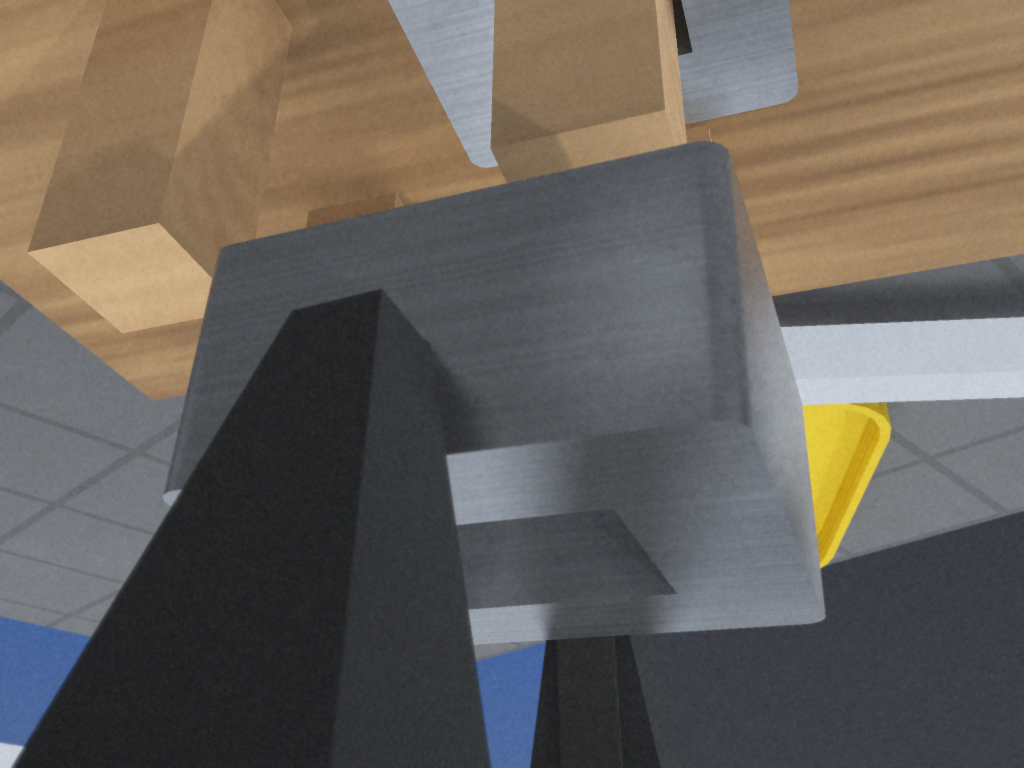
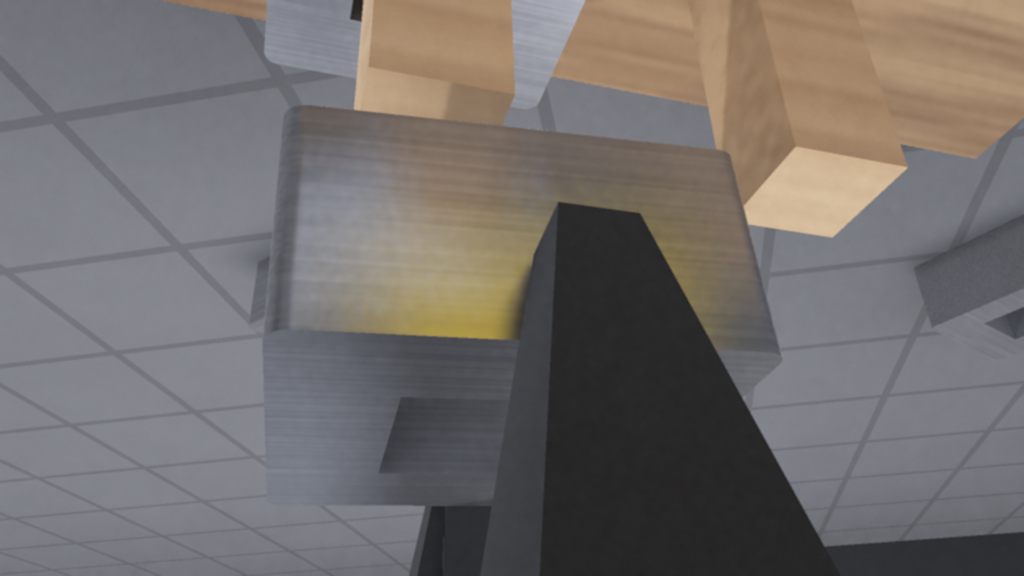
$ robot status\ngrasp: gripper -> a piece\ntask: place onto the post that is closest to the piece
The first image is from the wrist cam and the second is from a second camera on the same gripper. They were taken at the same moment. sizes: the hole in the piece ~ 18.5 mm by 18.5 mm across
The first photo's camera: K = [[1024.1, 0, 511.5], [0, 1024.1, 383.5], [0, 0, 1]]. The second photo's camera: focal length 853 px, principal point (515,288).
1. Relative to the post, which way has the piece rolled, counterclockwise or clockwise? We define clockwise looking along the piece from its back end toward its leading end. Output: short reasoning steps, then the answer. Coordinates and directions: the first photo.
Across its leading end, its midline runs from (336,370) to (772,298)
Matched to the post, that would run from (330,365) to (774,305)
So it's rolled about 3° counterclockwise
Final answer: Counterclockwise
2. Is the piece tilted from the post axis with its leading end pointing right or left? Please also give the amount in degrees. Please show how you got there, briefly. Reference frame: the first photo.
Leading end at (538,337)
20 mm back along its center line: (530,559)
If it were straight, that would be at (538,558)
The difference has a component of 8.6 px left
At about 13.15 px/mm, that's 8.6 / 13.15 = 0.7 mm
Its back end leans asin(0.7 / 20) = 2° that way, so its leading end points right
Final answer: 2° right
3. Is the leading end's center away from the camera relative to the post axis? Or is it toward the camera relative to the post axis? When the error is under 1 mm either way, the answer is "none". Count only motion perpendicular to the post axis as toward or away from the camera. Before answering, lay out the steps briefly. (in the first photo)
The first photo: leading end at (538,337), post at (597,187)
The second photo: leading end at (479,253), post at (428,129)
Let g be the gap along the axis, d the offset away from the first photo's camera, and s the offset to the right in the first photo
s ≈ -5.6 mm
In the first photo it looks 12.3 mm out along the axis: 0.75 g + 0.66 d + 0.03 s = 12.3
In the second photo it looks 12.4 mm out along the axis: 0.75 g - 0.6 d - 0.28 s = 12.4
Solving: g = 15.5 mm, d = 1.3 mm
Final answer: Away
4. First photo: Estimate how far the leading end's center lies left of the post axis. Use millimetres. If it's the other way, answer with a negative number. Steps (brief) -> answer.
Leading end at (538,337), post at (597,187)
Gap along the axis ≈ 15.4 mm
Pushed straight on, it lands at (537,199)
Its miss has a component of 60.1 px left
Scale that way ≈ 10.8 px/mm
Offset = 60.1 / 10.8 = 5.6 mm
Final answer: 5.6
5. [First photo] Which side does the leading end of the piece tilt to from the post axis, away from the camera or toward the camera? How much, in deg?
1° toward
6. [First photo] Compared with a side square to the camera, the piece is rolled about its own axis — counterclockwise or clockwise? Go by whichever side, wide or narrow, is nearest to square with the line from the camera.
Counterclockwise
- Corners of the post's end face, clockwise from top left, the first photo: (490,148), (665,109), (695,223), (540,253)
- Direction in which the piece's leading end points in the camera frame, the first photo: [0.04, -0.87, 0.49]
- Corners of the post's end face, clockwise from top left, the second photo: (368,67), (515,94), (478,181), (349,161)
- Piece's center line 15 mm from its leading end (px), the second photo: (486,386)
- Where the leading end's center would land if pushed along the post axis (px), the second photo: (478,138)
